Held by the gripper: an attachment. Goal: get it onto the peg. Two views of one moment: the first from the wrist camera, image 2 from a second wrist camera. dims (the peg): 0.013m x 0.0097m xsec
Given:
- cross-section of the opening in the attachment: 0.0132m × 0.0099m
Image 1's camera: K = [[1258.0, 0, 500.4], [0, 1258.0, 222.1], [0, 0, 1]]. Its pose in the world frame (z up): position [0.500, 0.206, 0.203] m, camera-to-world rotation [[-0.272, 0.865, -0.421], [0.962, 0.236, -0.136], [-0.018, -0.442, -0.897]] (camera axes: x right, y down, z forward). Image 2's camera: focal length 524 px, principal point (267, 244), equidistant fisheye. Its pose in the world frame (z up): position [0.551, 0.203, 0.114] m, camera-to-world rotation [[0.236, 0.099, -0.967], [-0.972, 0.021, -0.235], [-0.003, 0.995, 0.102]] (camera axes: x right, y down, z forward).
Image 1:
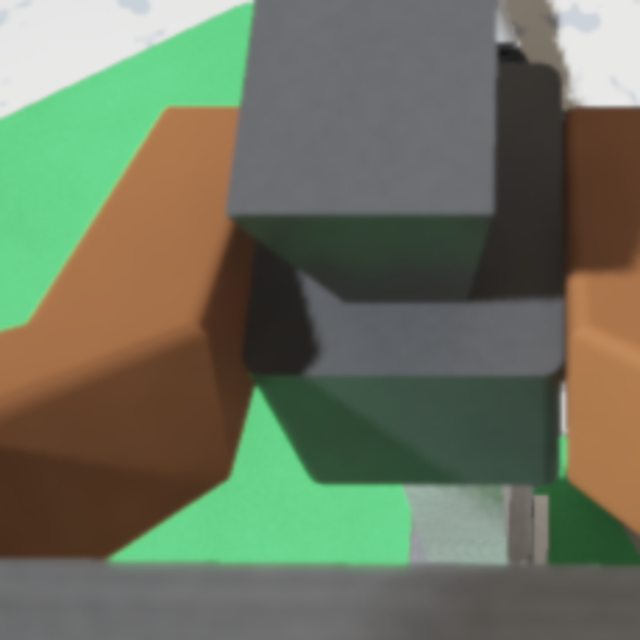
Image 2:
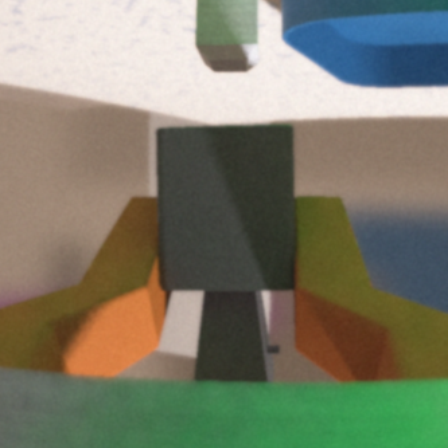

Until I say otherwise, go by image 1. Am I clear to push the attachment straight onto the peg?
Yes. It's lined up and straight, so push it straight on.

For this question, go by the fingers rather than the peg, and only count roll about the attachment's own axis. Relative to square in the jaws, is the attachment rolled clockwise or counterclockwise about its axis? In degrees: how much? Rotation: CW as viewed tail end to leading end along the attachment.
0°
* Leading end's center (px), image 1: (437, 348)
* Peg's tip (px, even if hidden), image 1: (450, 387)
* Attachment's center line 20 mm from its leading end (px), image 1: (415, 237)
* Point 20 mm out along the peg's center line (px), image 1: (436, 303)
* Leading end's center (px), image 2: (230, 131)
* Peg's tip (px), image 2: (228, 66)
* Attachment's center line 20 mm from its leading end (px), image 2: (232, 251)
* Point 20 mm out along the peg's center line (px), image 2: (228, 184)
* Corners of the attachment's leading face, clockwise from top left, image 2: (153, 127), (294, 123), (290, 135), (183, 138)
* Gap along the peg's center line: 11.2 mm
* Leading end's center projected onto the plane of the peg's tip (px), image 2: (231, 65)
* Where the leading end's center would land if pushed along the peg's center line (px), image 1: (445, 391)

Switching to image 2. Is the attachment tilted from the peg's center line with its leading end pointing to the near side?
Yes

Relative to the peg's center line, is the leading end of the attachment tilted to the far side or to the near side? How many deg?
2° to the near side
